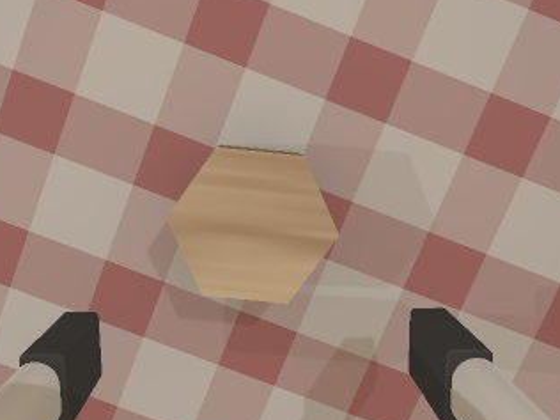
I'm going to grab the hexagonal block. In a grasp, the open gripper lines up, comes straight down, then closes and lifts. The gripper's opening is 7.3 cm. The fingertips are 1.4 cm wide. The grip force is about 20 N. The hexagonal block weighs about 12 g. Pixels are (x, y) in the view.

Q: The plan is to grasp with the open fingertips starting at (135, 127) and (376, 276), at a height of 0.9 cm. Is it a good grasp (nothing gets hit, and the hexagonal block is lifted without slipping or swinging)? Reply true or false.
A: true
